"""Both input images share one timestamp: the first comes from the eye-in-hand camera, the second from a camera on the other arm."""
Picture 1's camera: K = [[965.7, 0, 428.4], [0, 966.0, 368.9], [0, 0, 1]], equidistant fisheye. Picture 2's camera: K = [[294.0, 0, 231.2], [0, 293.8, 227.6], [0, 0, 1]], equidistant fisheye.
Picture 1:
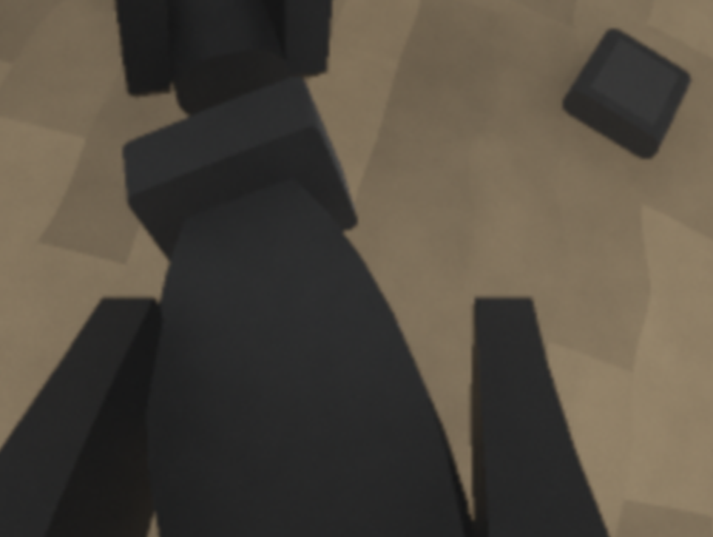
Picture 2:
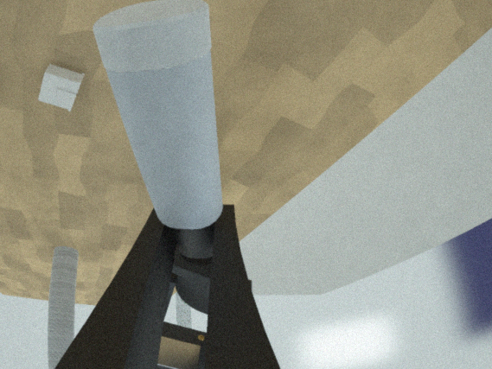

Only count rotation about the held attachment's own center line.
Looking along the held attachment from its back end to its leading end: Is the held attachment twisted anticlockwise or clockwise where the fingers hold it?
anticlockwise
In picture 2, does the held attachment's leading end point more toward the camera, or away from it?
toward
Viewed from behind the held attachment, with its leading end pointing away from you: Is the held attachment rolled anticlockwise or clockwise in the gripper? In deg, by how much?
anticlockwise, 11.5°
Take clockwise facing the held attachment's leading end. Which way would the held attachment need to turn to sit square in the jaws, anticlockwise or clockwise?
anticlockwise
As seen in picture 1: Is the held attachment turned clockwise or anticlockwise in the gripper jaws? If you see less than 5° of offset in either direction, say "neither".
anticlockwise
